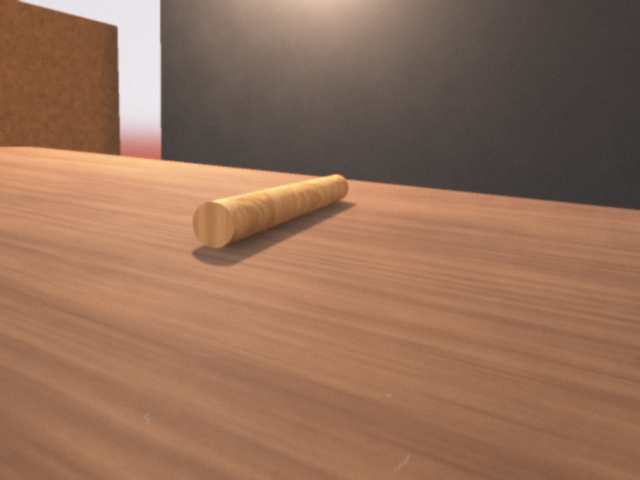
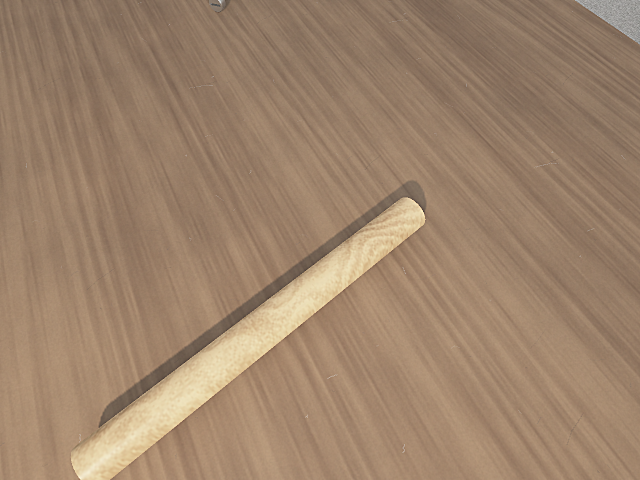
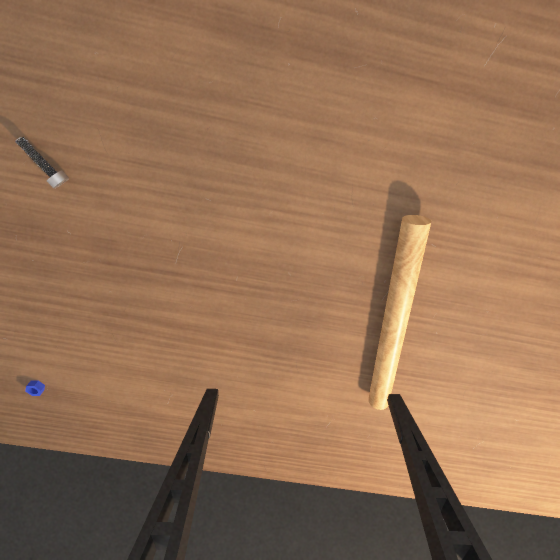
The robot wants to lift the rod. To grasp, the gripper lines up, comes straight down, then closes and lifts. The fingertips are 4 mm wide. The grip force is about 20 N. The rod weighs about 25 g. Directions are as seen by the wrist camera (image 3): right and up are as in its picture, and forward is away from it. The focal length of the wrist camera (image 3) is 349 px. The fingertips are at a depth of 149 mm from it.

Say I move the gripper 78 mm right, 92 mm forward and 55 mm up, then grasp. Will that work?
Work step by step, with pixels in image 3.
Open fingertips: (355, 269) and (460, 272)
Their height above the table: 9 mm
Way in: clear.
The fingers overlap it by 8 mm from their tips.
Width at the pads: 17 mm
Once gripped, the pads press on it about 5° from head-on.
Weight: about 25 g
Center of mass: (394, 325), 49 mm horizontally from the middle of where it's gripped
The pads can hold that.
Answer: Yes.
